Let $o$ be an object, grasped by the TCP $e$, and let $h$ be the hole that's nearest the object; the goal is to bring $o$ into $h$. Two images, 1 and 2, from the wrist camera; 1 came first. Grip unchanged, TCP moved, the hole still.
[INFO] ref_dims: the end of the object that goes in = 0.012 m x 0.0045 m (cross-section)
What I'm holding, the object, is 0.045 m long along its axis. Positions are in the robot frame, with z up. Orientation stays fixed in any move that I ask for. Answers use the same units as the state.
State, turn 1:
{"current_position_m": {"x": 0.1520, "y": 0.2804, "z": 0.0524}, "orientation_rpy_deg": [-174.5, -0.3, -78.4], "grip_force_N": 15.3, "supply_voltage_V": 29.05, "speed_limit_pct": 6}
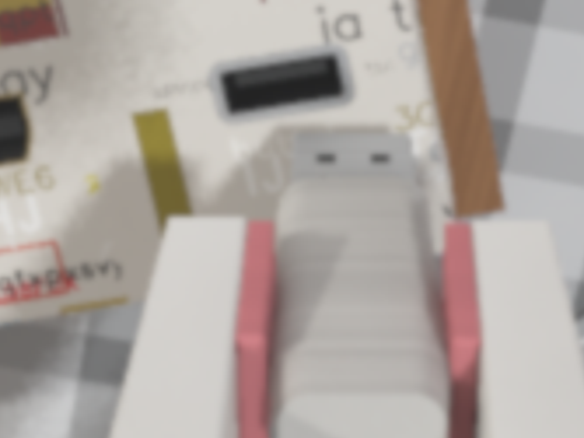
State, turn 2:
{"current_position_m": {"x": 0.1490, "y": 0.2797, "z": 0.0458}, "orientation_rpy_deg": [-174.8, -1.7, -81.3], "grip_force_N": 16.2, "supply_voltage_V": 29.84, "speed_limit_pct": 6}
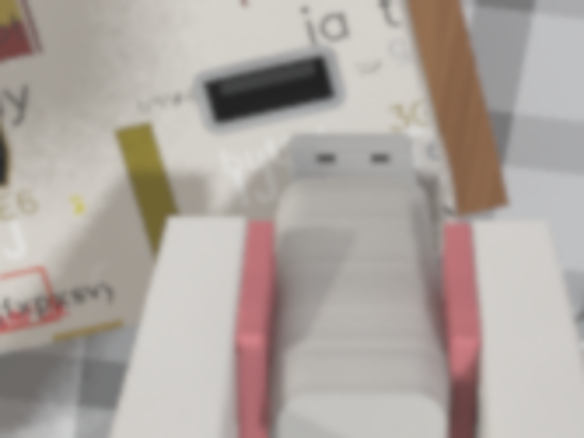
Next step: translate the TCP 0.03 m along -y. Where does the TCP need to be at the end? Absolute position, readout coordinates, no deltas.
{"x": 0.1490, "y": 0.2497, "z": 0.0458}
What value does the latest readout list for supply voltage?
29.84 V
